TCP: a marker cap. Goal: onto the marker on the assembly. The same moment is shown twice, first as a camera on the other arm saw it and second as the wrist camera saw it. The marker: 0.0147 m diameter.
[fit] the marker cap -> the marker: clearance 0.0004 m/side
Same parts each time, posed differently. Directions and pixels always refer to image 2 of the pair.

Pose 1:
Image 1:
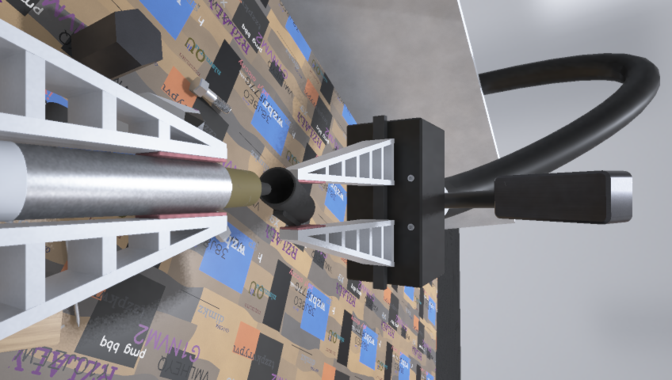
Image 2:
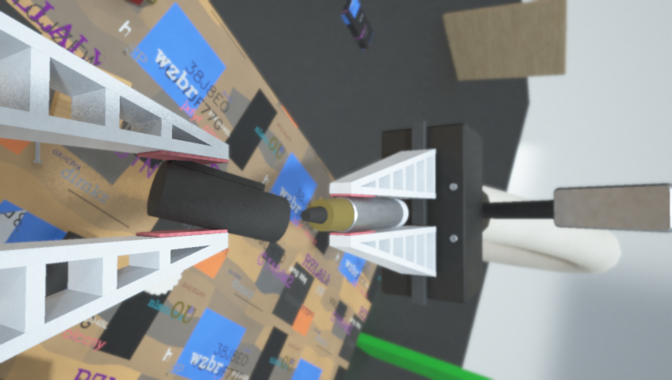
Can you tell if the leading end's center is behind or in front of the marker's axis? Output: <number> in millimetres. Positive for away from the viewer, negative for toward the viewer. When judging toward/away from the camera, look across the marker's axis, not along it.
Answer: 5

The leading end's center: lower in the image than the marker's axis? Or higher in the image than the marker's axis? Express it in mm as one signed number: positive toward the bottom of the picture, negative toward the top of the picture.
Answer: 1

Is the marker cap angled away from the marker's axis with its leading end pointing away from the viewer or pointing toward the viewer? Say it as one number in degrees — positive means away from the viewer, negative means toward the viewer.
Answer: -22
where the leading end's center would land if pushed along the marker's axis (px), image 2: (296, 219)
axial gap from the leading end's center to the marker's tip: 11 mm

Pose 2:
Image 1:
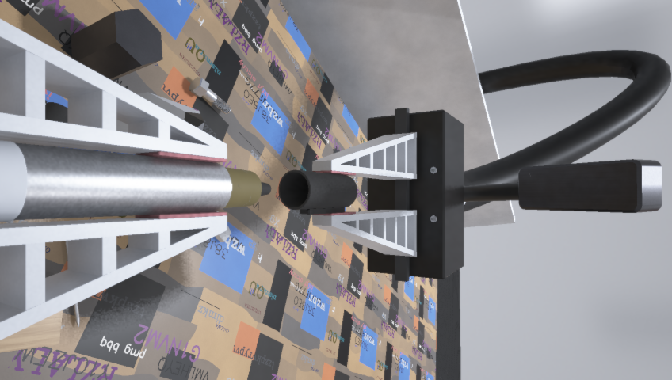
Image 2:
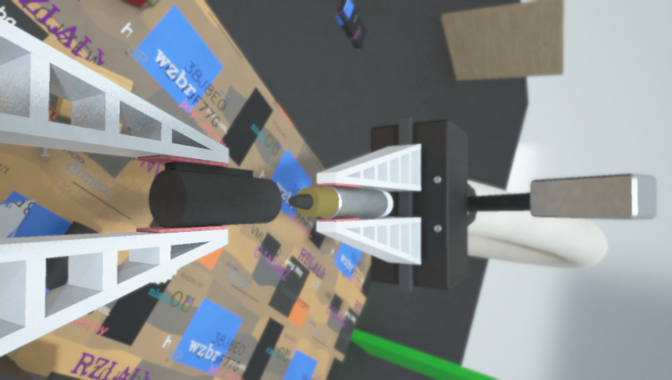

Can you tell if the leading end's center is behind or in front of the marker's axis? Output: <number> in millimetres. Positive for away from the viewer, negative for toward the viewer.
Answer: 0

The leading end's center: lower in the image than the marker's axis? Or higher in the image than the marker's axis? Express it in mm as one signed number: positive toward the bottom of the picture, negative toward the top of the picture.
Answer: 0

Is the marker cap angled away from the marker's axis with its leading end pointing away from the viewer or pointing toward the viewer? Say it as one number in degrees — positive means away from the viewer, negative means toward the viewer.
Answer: 0
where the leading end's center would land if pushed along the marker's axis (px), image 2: (292, 201)
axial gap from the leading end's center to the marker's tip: 18 mm

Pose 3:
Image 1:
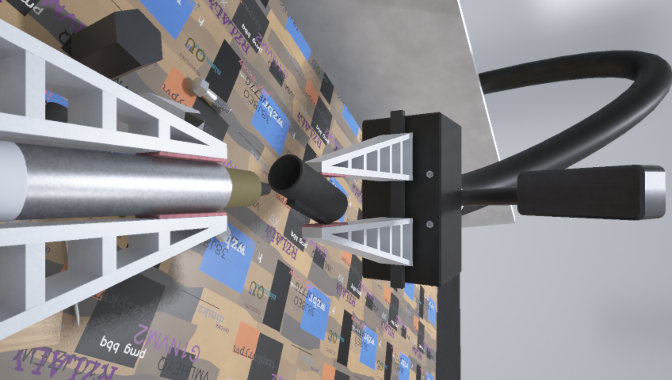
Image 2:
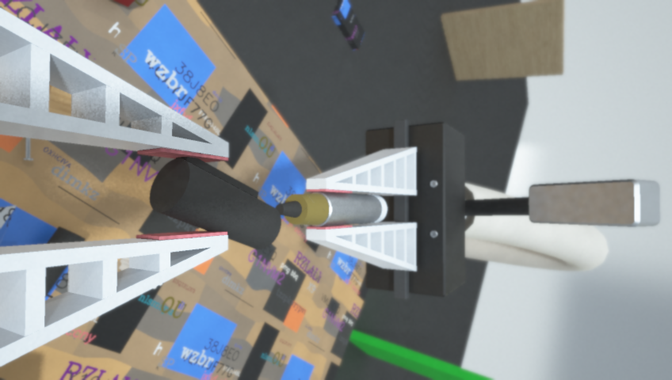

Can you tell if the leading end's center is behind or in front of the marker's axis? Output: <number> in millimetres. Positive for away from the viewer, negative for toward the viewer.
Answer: 0

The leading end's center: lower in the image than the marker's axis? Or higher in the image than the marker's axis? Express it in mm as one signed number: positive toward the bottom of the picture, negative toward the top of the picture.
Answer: 7

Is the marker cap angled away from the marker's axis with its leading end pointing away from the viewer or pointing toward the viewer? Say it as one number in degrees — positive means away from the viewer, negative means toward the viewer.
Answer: -1
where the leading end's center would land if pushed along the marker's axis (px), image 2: (280, 226)
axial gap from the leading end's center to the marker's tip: 10 mm

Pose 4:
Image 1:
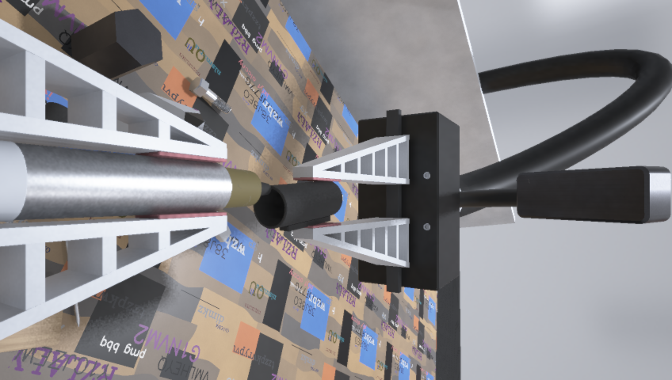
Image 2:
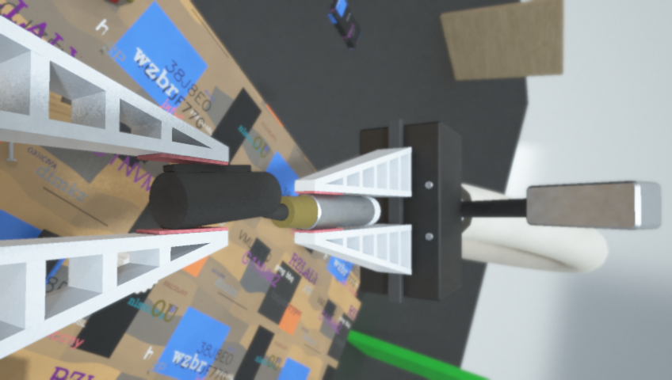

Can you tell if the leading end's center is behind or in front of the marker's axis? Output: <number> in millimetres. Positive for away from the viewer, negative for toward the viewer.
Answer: 0

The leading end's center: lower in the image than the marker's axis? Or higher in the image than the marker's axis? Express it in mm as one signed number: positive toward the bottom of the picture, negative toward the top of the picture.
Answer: -7

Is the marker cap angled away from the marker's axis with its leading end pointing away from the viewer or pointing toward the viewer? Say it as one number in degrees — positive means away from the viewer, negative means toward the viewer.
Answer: 1
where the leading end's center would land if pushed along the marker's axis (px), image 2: (265, 193)
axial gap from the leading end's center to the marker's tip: 1 mm

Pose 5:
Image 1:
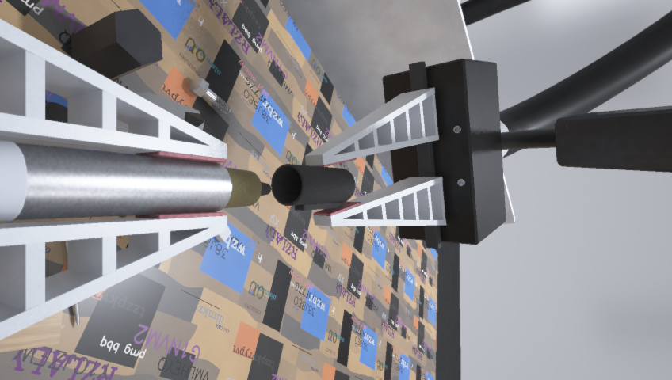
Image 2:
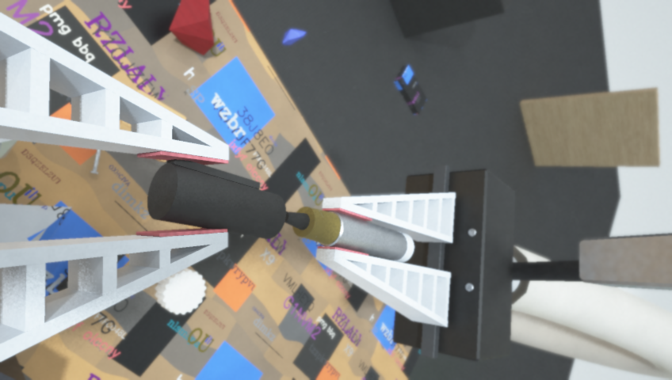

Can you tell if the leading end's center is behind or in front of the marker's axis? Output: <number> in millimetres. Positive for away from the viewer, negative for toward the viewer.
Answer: -3

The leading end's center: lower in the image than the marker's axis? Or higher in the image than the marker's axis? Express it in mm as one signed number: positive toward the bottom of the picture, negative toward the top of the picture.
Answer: 1

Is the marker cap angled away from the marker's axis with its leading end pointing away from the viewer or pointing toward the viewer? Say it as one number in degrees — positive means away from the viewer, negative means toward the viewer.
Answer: 1
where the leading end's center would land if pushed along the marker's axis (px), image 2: (288, 221)
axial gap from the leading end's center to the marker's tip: 10 mm

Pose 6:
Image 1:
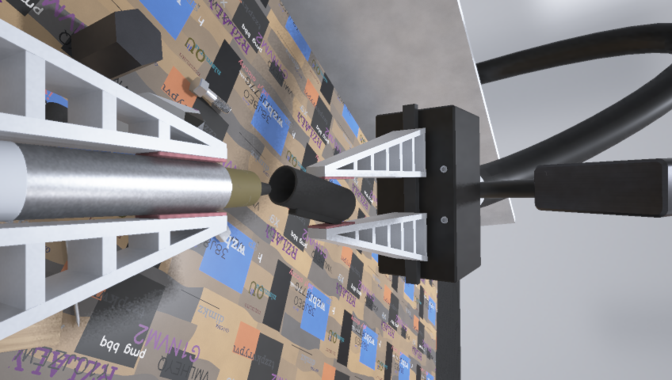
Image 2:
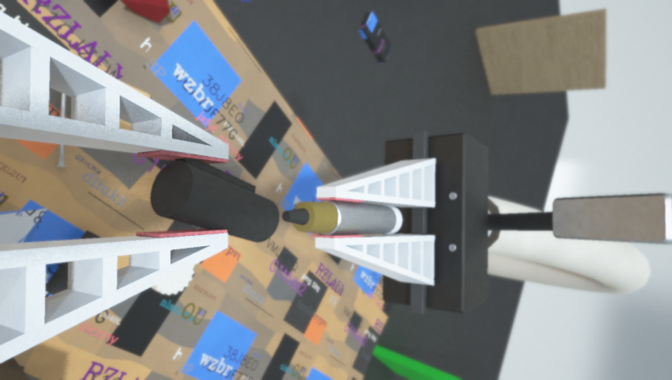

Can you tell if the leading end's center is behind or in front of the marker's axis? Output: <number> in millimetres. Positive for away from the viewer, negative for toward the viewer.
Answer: 2

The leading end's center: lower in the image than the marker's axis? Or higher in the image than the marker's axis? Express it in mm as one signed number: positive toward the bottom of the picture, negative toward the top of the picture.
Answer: 2

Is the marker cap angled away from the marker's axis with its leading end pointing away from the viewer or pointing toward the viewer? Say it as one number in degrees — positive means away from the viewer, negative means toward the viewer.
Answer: 7
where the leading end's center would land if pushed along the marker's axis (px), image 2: (282, 220)
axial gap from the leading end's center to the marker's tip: 12 mm
